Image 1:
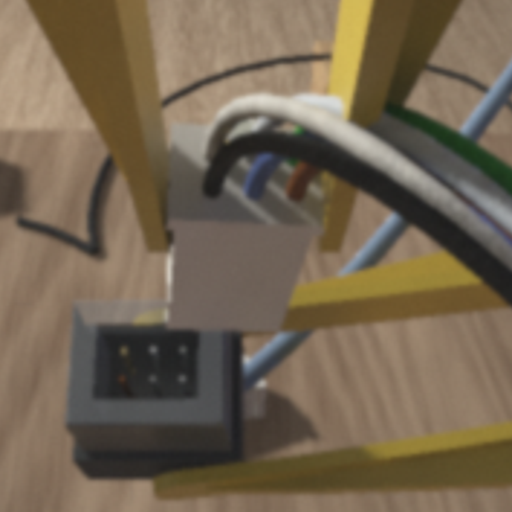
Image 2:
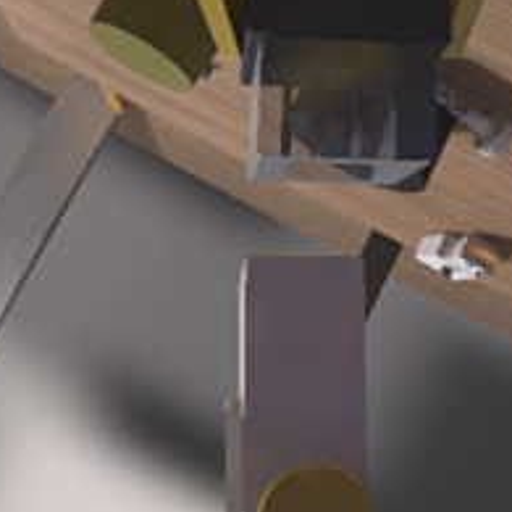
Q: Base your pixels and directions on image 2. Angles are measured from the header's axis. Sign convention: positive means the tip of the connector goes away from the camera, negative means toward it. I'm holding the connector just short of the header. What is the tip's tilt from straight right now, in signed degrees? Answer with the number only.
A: 8
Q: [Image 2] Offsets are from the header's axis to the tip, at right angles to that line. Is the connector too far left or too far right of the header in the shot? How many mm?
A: Left, 4 mm
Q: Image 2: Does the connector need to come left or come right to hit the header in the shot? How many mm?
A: Right, 4 mm
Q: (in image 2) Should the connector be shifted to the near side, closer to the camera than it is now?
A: No
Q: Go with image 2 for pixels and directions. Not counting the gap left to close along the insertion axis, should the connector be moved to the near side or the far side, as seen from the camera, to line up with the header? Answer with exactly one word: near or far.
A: far
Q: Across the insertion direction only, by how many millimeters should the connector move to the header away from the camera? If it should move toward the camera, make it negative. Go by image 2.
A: +12 mm
